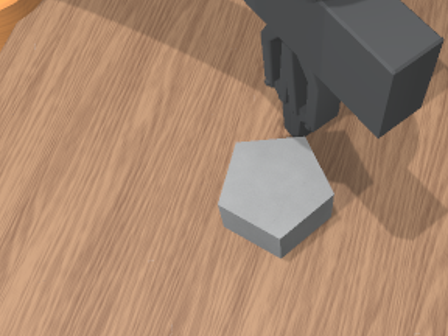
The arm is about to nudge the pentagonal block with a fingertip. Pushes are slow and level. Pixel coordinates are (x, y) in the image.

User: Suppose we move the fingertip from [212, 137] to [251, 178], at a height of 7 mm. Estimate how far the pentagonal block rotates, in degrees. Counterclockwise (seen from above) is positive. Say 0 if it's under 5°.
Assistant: 0
